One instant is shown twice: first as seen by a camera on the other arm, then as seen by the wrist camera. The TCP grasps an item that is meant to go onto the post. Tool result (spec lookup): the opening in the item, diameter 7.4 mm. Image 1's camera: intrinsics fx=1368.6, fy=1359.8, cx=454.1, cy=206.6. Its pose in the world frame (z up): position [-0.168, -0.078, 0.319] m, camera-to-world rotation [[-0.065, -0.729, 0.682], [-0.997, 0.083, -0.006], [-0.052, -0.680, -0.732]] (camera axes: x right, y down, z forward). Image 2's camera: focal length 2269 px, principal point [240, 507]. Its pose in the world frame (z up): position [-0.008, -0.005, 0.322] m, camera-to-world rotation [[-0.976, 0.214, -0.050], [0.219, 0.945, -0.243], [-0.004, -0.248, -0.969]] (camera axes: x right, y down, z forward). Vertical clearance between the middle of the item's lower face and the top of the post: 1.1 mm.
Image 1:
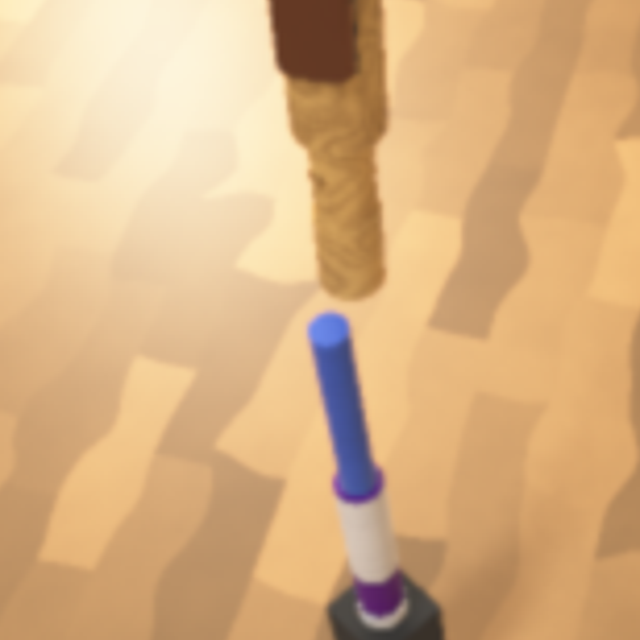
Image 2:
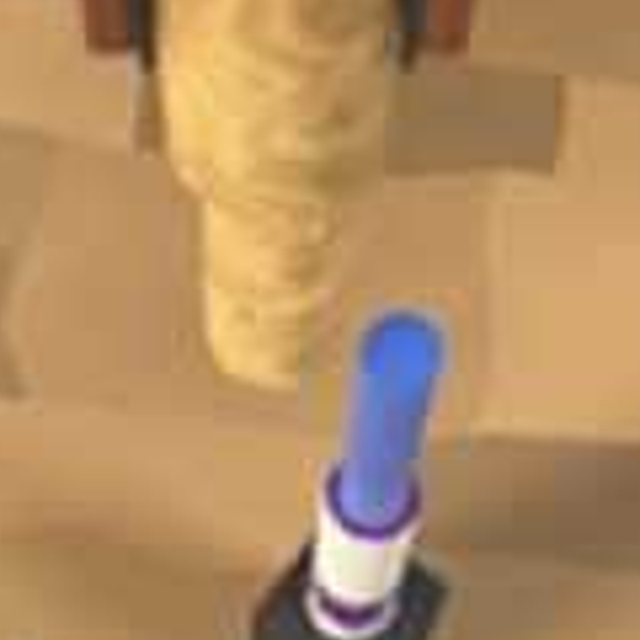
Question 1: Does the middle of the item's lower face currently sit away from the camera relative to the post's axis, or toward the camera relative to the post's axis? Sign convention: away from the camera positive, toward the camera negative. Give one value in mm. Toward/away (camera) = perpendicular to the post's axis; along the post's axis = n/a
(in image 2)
0.6
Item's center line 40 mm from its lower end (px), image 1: [336, 95]
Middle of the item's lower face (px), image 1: [352, 276]

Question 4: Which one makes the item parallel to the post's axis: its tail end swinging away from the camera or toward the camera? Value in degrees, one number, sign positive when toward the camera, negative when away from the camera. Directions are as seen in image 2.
3

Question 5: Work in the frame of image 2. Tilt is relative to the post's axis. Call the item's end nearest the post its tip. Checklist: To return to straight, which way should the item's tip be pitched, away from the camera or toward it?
The tip should be pitched 3° away from the camera.
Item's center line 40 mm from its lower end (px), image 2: [276, 89]
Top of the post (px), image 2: [402, 351]
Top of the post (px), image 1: [328, 328]
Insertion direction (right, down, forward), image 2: [0.00, 0.25, 0.97]

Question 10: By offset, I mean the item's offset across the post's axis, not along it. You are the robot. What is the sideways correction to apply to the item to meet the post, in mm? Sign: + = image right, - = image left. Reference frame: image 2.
+10.3 mm
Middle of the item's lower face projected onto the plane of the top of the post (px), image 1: [353, 280]
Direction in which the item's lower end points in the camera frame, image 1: [0.00, 0.68, 0.73]
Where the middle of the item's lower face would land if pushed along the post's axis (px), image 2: [275, 329]
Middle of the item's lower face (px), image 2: [275, 325]

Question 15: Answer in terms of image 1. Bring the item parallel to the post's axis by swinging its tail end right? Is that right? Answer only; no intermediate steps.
No

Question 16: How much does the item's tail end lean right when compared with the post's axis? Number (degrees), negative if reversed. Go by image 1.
3
